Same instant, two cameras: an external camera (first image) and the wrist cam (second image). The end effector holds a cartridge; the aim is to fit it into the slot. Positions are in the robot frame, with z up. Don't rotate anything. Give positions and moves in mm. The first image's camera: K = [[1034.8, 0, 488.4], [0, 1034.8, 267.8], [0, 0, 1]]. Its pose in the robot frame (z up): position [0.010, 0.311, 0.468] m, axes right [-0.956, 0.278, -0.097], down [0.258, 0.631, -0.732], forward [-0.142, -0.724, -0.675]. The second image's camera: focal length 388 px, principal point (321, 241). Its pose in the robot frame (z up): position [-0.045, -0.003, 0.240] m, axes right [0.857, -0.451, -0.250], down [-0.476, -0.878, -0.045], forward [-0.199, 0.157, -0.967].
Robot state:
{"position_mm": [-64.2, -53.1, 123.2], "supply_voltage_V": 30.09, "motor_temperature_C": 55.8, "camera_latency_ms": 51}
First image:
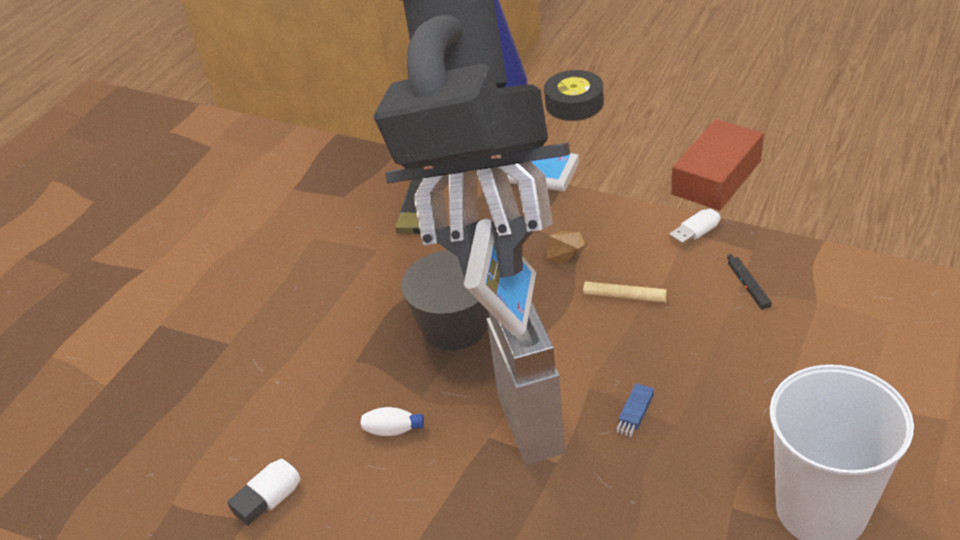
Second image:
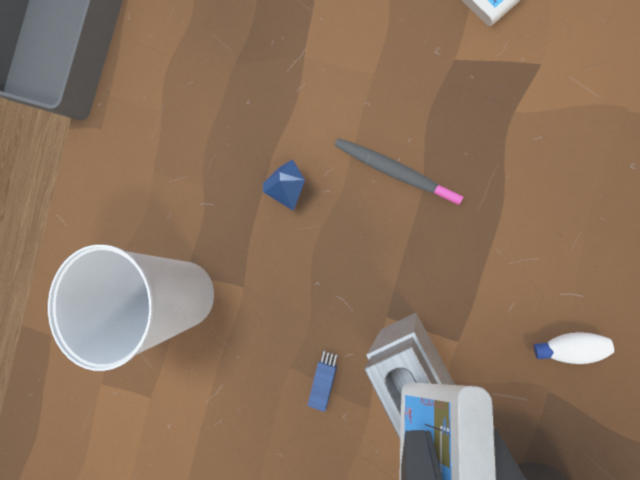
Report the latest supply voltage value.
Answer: 30.09 V
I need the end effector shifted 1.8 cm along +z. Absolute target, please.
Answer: [-64.2, -53.1, 141.2]
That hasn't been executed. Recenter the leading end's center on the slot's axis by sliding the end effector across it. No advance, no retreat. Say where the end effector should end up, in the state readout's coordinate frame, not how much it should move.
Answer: [-60.3, -50.9, 123.2]
